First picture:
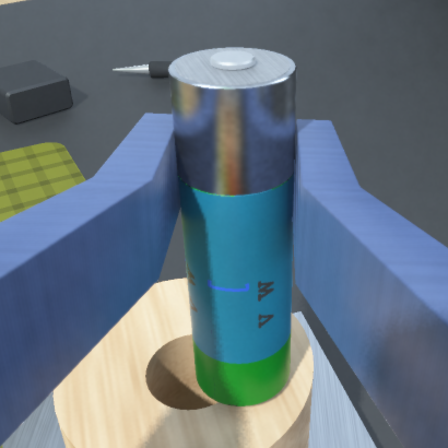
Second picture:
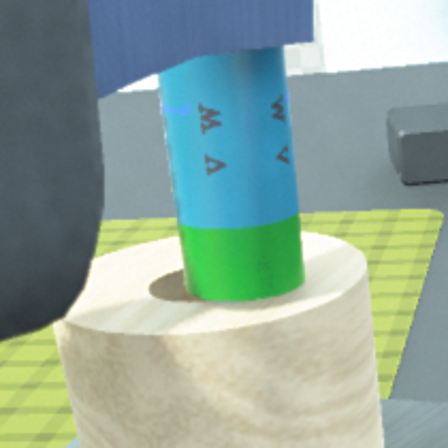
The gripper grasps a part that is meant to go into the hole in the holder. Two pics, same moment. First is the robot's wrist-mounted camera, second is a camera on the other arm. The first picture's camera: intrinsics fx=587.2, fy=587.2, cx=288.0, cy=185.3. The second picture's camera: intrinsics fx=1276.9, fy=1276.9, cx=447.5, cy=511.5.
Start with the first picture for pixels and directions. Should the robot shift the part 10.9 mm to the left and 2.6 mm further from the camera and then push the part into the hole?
No. Tilt the part's rear end 3 degrees nearer to the camera, pivoting on its tip. Then make that move, and slide it straight in.

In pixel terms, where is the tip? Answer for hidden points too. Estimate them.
(243, 369)

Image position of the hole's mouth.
(194, 369)

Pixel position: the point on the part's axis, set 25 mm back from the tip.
(240, 280)

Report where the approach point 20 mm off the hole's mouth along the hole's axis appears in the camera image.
(188, 303)

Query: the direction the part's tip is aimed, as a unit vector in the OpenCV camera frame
[-0.01, 0.87, 0.49]

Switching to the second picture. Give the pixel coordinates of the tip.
(246, 285)

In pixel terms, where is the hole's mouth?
(207, 281)

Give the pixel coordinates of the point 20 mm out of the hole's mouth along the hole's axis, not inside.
(190, 171)

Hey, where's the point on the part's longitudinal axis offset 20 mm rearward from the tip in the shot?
(233, 169)

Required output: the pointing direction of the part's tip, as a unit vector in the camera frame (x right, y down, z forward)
[0.04, 0.89, 0.45]

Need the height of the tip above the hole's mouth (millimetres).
1.4 mm

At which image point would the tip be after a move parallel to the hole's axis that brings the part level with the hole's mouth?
(247, 292)

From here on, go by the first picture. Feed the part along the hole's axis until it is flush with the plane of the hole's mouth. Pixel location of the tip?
(243, 373)

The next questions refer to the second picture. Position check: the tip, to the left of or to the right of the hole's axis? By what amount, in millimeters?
right, 6.7 mm

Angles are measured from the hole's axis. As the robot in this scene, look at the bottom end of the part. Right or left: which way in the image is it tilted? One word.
left

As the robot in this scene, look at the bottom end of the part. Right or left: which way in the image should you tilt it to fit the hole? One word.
right
